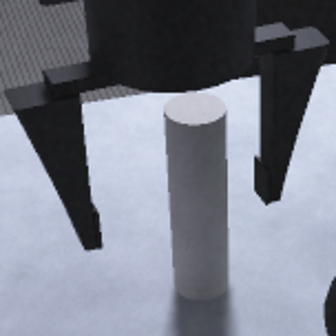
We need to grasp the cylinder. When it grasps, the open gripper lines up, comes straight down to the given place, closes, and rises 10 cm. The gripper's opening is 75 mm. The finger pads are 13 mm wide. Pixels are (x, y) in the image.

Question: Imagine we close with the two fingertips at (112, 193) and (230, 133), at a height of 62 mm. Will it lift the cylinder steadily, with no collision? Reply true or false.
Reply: false
